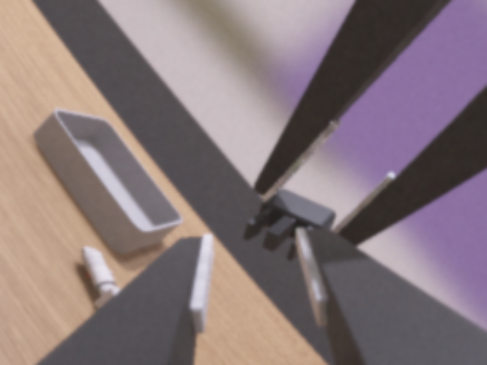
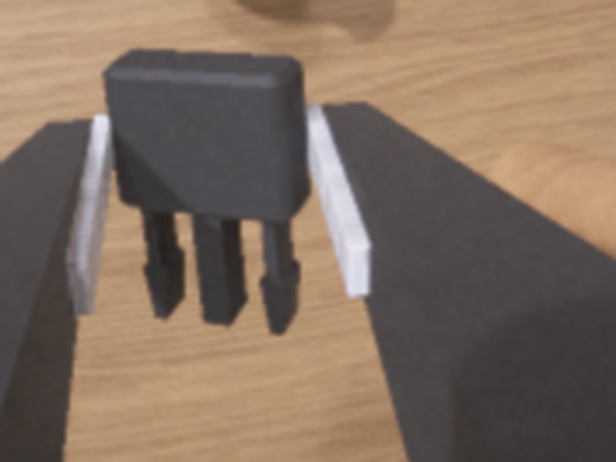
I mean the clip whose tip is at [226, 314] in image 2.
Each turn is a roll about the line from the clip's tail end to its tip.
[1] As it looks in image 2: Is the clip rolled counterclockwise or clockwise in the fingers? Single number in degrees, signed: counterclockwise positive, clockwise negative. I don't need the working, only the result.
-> -24
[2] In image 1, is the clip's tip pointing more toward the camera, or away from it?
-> toward
